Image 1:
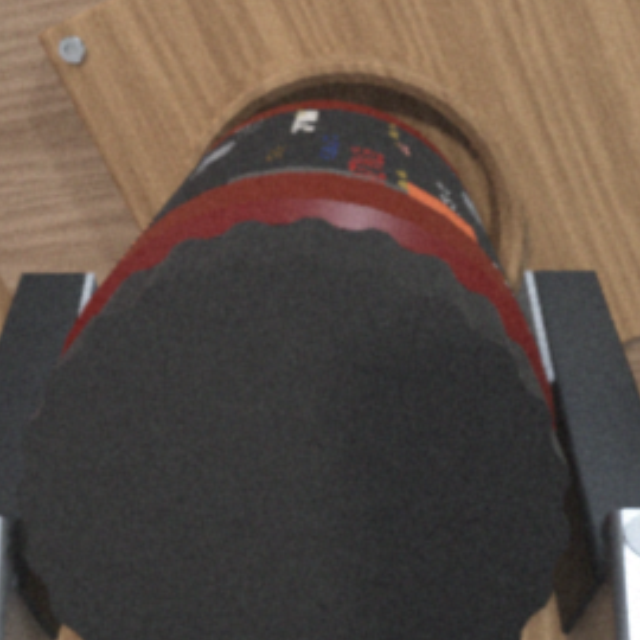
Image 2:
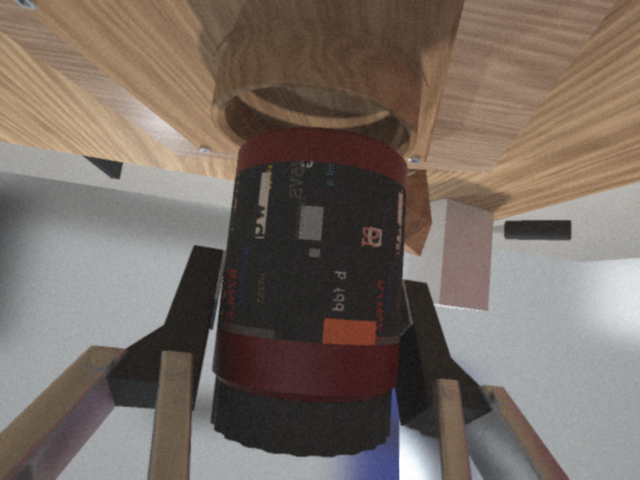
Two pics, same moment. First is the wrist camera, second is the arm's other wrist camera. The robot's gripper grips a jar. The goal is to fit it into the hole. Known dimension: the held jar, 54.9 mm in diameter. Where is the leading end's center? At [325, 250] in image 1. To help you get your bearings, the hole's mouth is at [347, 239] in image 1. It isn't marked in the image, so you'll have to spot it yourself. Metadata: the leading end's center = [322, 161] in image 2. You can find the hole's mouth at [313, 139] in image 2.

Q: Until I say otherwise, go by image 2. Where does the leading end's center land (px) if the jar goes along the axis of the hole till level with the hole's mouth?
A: [325, 141]
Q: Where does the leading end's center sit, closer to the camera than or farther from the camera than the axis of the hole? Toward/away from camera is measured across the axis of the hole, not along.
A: farther
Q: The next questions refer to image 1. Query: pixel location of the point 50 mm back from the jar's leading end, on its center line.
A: [309, 373]
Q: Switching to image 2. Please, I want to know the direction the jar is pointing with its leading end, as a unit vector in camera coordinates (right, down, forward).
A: [0.08, -0.98, 0.15]
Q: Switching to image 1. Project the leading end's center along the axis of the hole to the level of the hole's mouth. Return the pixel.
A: [325, 239]
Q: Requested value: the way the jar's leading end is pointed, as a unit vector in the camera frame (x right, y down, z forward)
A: [0.03, -0.27, 0.96]
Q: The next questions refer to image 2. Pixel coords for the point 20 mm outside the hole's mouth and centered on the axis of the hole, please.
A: [305, 197]
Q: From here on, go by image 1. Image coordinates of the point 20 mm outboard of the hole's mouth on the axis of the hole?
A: [349, 273]
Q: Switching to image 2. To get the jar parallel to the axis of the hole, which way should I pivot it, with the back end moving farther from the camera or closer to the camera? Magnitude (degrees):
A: farther, 1°
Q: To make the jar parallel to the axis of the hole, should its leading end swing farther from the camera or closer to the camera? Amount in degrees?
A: closer, 1°
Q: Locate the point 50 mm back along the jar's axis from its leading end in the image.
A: [309, 315]
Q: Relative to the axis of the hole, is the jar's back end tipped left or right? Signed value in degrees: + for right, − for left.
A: 2
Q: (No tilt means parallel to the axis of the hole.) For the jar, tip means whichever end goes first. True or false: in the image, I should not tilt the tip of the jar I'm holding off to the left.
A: True
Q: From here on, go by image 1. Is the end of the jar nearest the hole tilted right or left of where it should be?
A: right
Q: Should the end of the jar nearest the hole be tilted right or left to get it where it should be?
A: left
